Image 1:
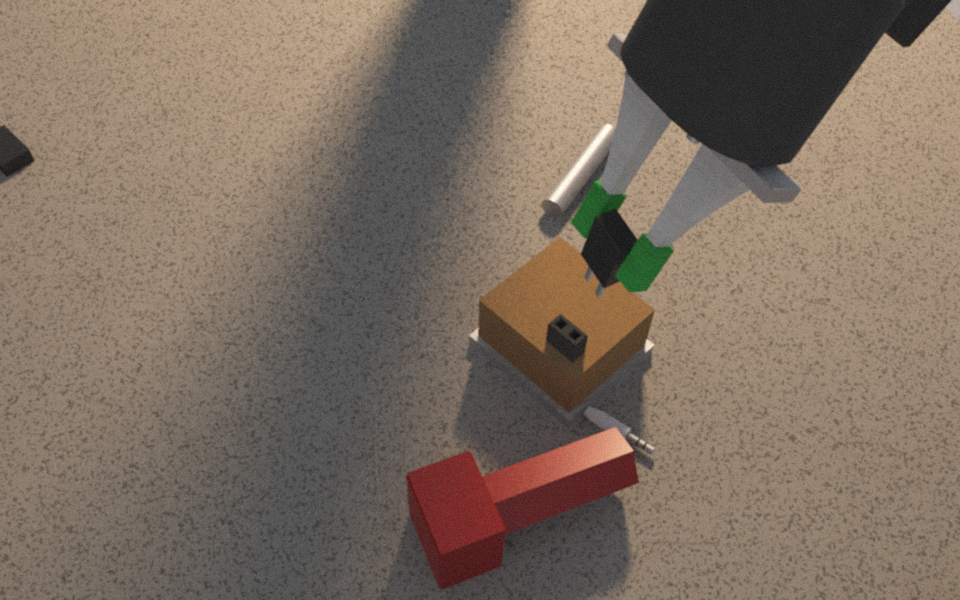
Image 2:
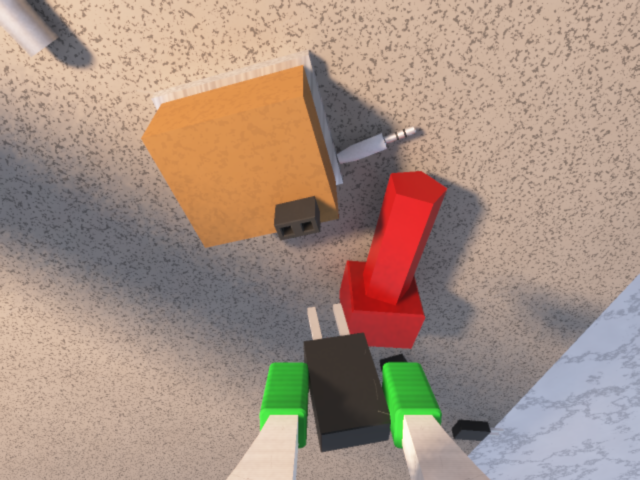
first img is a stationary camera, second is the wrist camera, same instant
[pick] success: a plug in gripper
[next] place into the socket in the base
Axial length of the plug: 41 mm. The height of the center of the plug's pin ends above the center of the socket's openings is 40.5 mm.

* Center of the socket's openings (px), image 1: (567, 329)
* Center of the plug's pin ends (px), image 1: (593, 285)
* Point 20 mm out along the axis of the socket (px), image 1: (572, 302)
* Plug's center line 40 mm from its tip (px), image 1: (617, 231)
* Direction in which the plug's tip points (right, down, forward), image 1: [-0.12, 0.48, 0.87]
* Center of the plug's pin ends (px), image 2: (324, 308)
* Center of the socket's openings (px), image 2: (297, 229)
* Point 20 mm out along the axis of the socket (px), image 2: (296, 266)
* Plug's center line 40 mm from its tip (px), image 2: (355, 433)
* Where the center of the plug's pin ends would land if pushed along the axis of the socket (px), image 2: (320, 224)
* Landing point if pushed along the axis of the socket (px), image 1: (583, 342)
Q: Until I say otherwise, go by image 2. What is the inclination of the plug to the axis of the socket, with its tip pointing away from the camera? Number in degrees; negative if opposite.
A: +2
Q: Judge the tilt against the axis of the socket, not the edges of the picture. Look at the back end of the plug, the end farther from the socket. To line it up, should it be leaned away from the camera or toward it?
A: Away
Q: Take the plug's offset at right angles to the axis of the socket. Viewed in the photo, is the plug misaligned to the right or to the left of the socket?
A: Right
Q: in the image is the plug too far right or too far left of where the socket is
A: too far right
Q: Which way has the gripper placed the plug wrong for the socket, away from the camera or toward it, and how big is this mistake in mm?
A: Toward the camera, 2 mm.
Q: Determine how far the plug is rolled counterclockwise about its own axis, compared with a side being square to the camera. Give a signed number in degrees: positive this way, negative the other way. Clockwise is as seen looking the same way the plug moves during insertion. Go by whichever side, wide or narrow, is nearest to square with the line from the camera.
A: -10
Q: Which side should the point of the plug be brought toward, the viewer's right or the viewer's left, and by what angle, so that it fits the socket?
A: The viewer's right, 9°
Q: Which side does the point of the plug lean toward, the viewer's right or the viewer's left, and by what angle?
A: The viewer's left, 9°
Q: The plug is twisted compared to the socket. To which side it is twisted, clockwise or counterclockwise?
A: Clockwise
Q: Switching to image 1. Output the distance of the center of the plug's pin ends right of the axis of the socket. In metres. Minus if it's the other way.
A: +0.007
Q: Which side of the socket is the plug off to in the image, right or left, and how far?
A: Right, 7 mm
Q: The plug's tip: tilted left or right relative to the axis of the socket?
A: Left
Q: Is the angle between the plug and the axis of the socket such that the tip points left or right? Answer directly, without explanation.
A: Left
